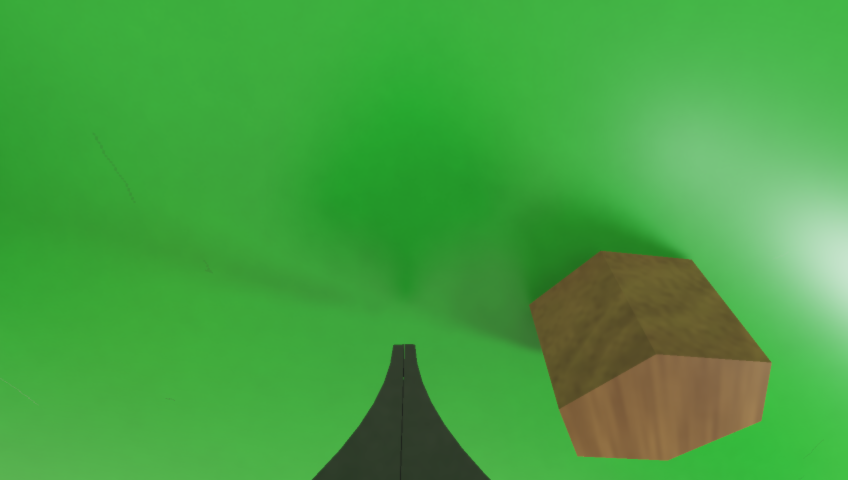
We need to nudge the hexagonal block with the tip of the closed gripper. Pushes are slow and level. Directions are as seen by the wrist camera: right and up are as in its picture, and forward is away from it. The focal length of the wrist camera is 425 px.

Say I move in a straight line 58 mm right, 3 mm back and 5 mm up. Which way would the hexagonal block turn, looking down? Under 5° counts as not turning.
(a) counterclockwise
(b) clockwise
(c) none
b

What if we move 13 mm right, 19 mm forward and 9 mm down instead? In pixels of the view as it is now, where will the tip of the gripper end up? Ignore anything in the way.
(447, 360)

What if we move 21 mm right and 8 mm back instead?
(483, 357)

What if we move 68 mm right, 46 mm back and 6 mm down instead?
(795, 456)
